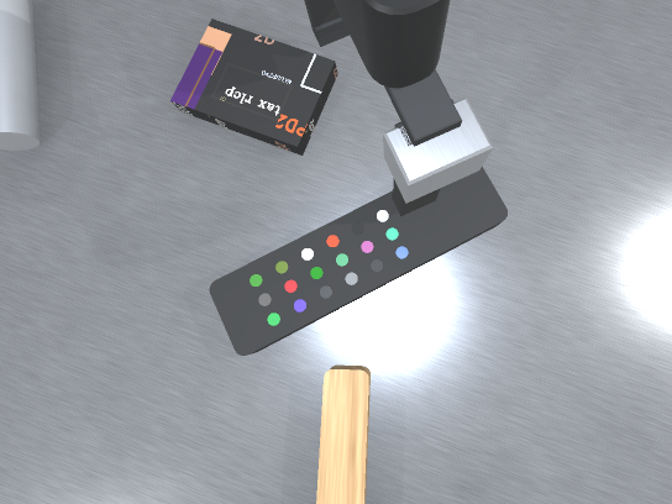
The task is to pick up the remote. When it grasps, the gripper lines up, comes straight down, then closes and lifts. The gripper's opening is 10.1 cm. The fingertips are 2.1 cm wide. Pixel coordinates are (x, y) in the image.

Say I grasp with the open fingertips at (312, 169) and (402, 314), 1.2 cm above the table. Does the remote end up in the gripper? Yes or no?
Yes
